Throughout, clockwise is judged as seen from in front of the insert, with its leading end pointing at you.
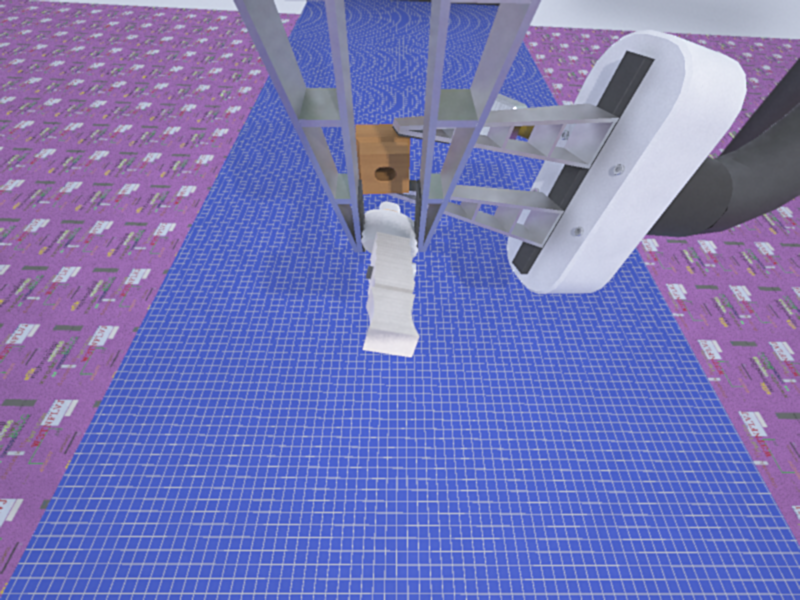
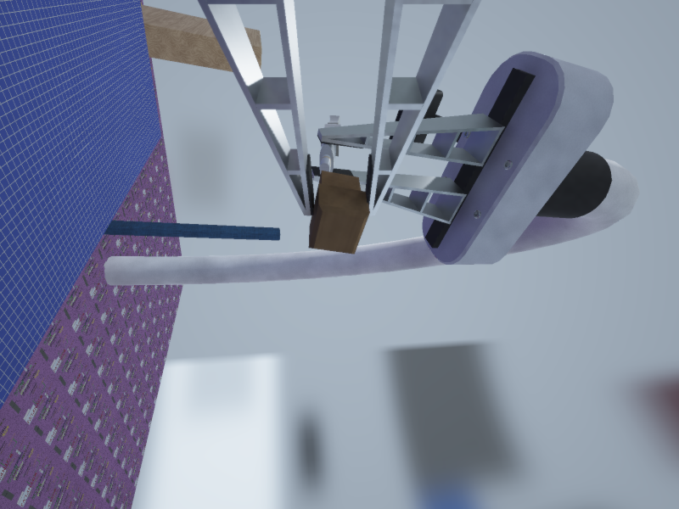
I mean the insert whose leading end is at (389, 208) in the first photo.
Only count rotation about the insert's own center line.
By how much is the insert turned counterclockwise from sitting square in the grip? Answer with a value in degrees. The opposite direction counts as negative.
+13
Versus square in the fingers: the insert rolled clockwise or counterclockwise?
Counterclockwise
